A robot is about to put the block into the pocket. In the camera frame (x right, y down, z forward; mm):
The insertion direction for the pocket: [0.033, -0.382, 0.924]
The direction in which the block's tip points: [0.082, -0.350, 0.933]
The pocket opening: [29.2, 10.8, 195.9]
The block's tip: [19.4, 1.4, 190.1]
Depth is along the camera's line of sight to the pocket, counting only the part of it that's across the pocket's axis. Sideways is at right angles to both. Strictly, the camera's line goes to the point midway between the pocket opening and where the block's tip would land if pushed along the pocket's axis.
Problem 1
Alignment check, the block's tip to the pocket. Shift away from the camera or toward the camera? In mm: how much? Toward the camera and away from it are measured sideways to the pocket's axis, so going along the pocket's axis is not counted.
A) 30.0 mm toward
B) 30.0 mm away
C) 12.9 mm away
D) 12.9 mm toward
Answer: C
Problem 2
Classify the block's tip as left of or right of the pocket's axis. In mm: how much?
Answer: Left, 7.1 mm
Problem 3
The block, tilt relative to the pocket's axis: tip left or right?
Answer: Right
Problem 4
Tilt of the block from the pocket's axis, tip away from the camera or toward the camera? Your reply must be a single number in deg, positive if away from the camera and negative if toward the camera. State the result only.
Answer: 2.5
